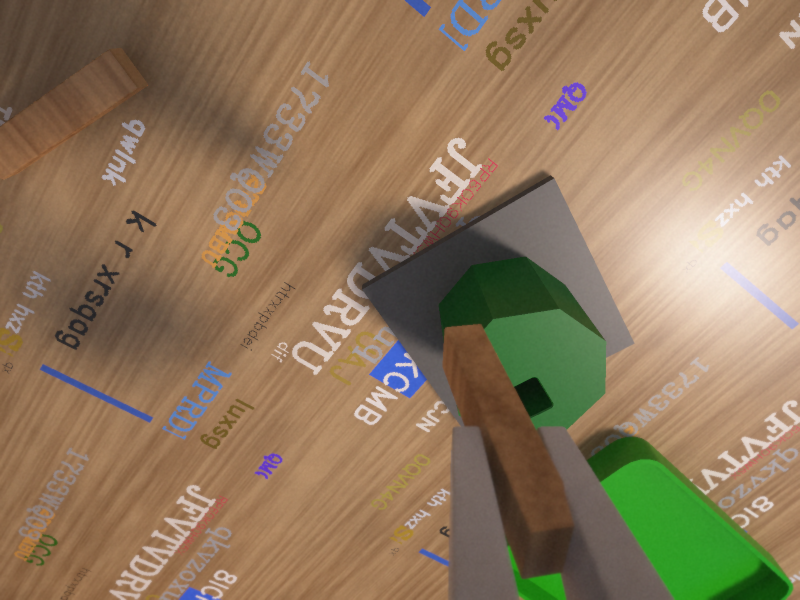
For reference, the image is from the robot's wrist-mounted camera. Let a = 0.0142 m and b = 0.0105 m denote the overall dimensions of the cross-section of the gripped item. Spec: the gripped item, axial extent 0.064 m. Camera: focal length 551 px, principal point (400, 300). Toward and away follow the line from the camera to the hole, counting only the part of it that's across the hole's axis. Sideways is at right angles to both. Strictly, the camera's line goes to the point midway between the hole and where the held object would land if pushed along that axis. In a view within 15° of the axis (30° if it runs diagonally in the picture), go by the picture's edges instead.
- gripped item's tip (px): (461, 346)
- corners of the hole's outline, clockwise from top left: (505, 391), (535, 376), (553, 406), (524, 420)
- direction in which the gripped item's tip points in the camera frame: [-0.17, -0.52, 0.84]
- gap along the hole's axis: 33.1 mm
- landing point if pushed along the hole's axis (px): (447, 294)
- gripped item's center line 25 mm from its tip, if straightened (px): (476, 401)
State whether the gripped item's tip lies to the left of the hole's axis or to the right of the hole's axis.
left
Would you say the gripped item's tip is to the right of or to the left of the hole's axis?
left
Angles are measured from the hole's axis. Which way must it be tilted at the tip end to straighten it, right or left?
right
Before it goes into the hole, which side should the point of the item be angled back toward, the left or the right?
It should be angled back toward the right.
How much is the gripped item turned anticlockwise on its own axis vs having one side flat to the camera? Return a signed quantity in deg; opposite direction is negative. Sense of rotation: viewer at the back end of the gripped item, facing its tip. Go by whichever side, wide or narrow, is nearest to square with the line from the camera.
-23
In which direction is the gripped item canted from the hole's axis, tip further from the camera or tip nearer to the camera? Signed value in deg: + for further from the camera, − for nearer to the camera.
-8
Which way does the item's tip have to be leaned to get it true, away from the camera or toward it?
Away
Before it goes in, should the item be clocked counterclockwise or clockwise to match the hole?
counterclockwise
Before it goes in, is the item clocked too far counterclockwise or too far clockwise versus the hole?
clockwise
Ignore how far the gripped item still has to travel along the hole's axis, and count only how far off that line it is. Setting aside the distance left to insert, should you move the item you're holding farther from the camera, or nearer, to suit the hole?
Farther
